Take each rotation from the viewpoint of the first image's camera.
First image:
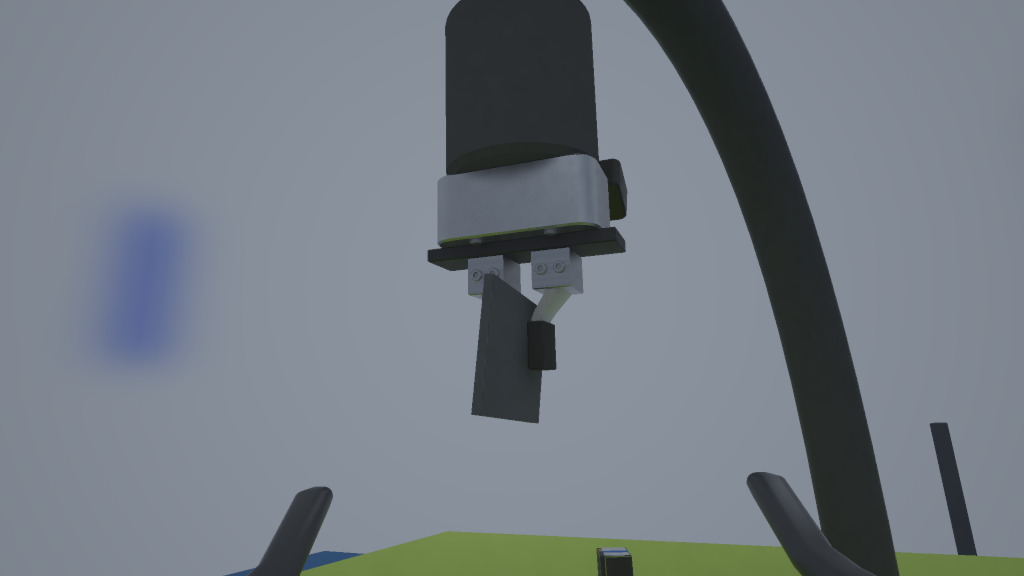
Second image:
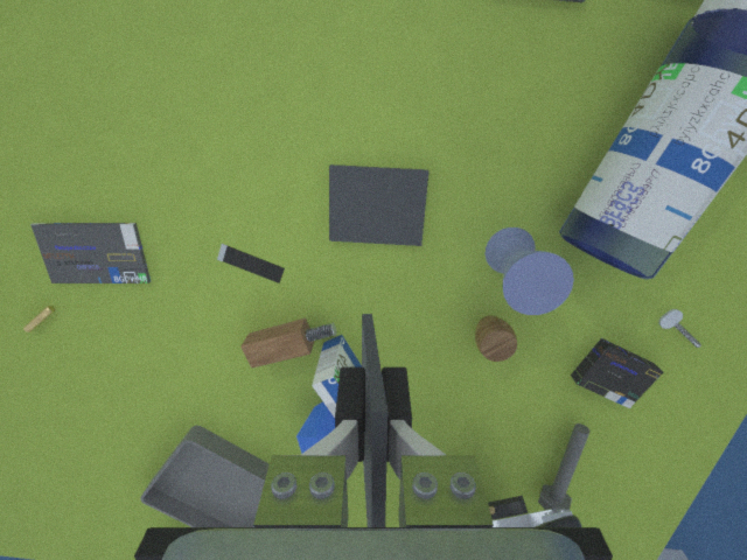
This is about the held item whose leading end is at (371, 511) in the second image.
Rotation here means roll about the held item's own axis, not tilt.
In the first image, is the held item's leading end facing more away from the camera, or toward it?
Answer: toward
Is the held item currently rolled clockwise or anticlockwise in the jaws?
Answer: clockwise
